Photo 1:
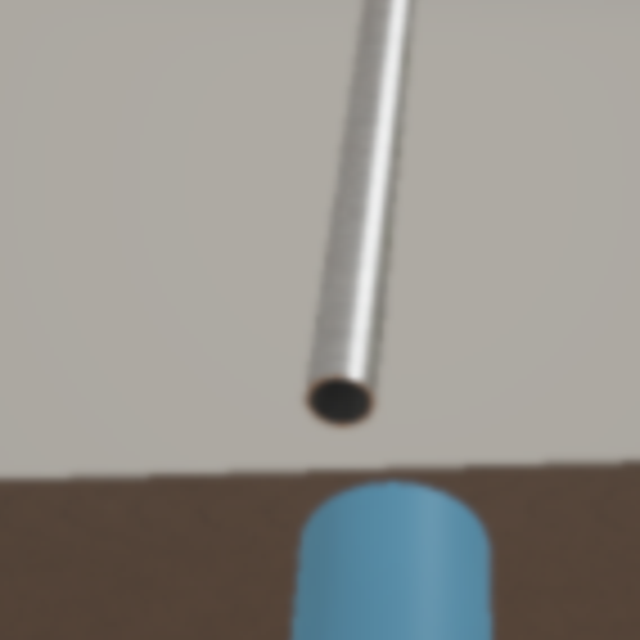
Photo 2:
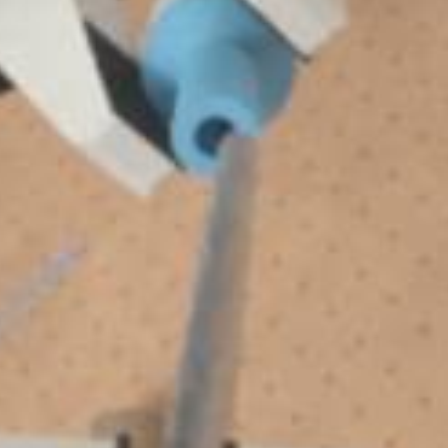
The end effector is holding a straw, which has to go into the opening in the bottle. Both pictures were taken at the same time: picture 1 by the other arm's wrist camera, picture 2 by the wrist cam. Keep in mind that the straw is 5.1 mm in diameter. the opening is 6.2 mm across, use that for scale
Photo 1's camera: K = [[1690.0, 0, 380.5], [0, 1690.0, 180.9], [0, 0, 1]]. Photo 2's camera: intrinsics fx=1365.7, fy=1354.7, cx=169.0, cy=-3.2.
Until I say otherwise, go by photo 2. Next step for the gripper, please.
Tilt the straw's tail end 3° to the right, pivoting on its tip. Move the straw 3.2 mm to the left and 2.8 mm away from the viewer. Then guide it straight in.
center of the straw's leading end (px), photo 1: (340, 401)
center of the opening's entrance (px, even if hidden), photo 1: (394, 551)
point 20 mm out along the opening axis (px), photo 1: (401, 350)
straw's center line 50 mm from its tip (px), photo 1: (384, 38)
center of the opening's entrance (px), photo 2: (215, 137)
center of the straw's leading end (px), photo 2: (239, 150)
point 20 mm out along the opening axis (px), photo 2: (213, 186)
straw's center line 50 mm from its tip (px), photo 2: (215, 319)
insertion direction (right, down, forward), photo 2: [0.05, -0.20, 0.98]
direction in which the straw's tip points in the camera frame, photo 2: [0.09, -0.20, 0.98]
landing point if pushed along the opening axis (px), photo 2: (239, 118)
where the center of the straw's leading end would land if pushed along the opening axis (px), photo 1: (328, 550)
